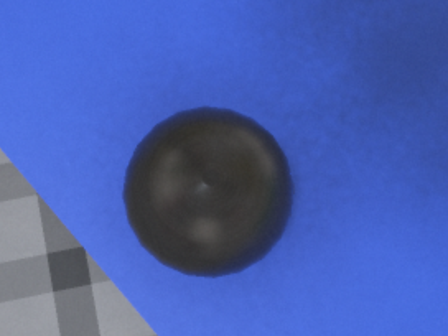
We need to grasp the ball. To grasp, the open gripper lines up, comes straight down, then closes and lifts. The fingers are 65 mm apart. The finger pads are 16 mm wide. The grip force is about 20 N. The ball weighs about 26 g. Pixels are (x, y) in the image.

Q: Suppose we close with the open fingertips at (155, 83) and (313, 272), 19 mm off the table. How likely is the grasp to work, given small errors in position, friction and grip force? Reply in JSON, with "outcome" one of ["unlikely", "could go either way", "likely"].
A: {"outcome": "likely"}
